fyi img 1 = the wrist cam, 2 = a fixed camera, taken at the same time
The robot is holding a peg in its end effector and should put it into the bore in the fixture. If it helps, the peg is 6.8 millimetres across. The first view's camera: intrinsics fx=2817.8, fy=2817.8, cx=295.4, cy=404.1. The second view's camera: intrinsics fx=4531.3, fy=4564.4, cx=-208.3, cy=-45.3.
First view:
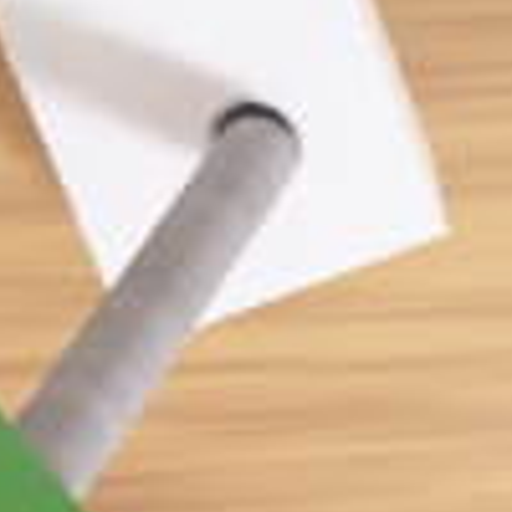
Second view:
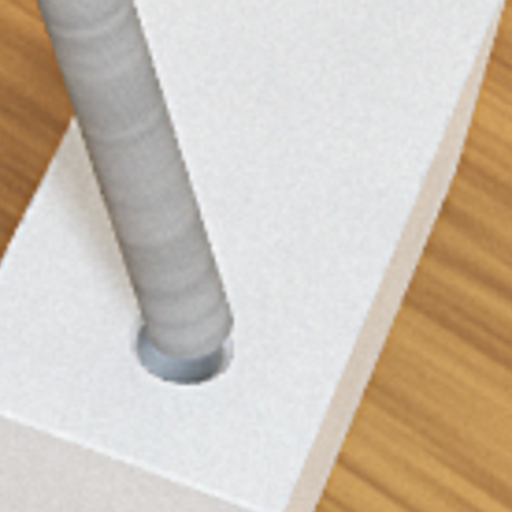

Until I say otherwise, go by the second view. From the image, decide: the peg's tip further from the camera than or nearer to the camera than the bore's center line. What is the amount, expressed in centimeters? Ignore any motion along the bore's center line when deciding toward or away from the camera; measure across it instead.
Nearer, 0.03 cm
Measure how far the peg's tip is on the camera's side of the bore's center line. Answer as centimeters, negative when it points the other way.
+0.03
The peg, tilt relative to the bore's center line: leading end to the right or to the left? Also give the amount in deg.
Right, 21°
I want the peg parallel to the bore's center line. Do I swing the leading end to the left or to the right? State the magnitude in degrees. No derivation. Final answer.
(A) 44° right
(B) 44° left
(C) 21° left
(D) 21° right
C
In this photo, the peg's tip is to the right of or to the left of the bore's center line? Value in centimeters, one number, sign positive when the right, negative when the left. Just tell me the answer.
+0.06
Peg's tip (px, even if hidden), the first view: [260, 151]
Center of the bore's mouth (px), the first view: [252, 146]
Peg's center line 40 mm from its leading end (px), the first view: [92, 394]
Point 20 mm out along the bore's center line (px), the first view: [248, 205]
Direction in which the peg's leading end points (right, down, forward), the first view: [0.28, -0.50, 0.82]
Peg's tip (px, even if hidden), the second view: [192, 330]
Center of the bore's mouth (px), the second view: [181, 343]
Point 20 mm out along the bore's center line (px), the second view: [221, 173]
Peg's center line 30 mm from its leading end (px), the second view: [106, 66]
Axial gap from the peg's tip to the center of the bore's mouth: 0.21 cm
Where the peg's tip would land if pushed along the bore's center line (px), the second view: [188, 348]
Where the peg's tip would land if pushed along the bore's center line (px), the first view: [260, 145]
